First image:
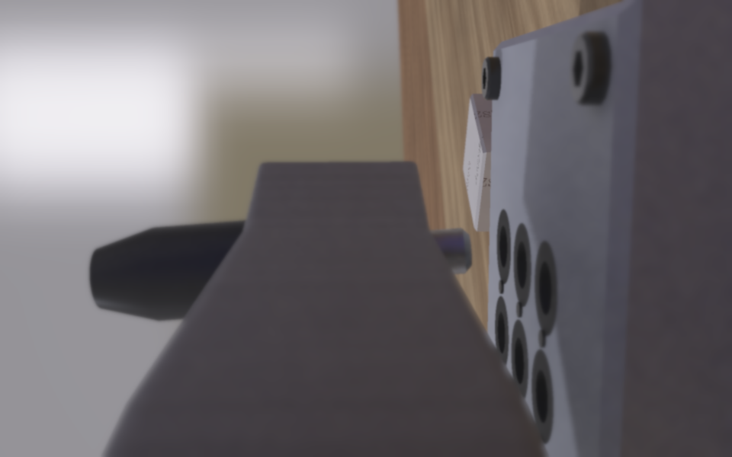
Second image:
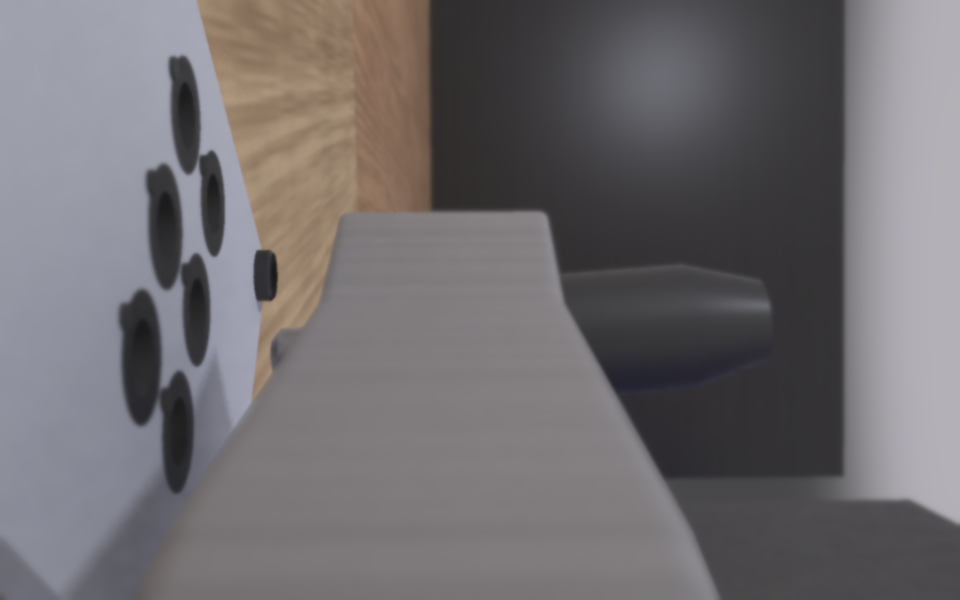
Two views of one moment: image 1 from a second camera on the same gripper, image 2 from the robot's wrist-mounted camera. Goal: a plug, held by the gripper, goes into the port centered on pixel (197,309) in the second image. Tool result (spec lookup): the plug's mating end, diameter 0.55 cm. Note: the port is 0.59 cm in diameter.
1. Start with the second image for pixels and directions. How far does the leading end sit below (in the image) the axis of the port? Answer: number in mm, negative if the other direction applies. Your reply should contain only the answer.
5
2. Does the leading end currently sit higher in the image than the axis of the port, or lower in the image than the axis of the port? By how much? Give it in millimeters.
5 mm lower
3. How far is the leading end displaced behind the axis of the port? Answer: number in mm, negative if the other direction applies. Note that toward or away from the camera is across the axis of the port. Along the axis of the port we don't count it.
0
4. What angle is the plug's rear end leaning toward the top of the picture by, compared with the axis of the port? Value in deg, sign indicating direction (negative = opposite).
4
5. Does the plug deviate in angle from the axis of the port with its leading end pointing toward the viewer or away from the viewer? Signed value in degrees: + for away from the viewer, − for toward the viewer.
3
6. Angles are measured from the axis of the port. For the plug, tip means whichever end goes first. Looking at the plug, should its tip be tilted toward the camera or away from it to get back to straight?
toward
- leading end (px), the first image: x=469, y=250
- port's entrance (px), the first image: x=522, y=264
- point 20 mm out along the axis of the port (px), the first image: x=362, y=266
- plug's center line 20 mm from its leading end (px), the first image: x=303, y=262
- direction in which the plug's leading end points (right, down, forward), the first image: [1.00, -0.08, -0.03]
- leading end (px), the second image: x=275, y=358
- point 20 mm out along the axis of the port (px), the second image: x=414, y=308
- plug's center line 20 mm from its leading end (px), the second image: x=491, y=341
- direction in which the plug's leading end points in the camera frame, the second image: [-1.00, 0.08, 0.02]
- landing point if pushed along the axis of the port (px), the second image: x=197, y=359
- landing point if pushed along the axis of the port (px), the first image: x=529, y=249
